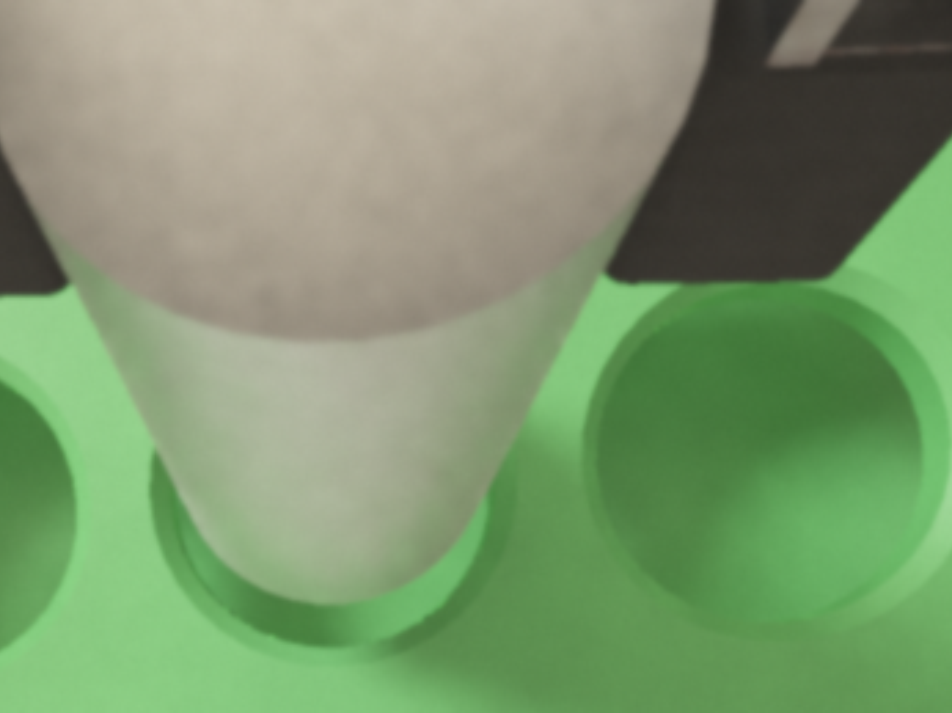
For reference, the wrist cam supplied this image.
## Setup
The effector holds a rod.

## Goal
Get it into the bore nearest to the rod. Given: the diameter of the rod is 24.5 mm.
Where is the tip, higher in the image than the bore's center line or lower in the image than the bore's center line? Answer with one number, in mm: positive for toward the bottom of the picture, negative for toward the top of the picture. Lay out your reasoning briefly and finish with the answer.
Tip at (331, 452), bore at (330, 483)
Gap along the axis ≈ 9.7 mm
Pushed straight in, it lands at (331, 471)
Its miss has a component of 11.6 px toward the top of the picture
Scale that way ≈ 11.34 px/mm
Offset = 11.6 / 11.34 = 1.0 mm
So: -1.0

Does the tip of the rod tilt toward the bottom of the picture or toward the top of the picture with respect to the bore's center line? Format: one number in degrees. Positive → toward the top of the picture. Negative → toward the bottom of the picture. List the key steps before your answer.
Tip at (331, 452)
30 mm back along its center line: (331, 272)
If it were straight, that would be at (331, 348)
The difference has a component of 77.7 px toward the top of the picture
At about 19.49 px/mm, that's 77.7 / 19.49 = 4.0 mm
Its back end leans asin(4.0 / 30) = 8° that way, so its tip points toward the bottom of the picture
So: -8
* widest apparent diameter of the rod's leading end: 310 px
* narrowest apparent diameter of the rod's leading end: 296 px
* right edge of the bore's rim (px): (498, 480)
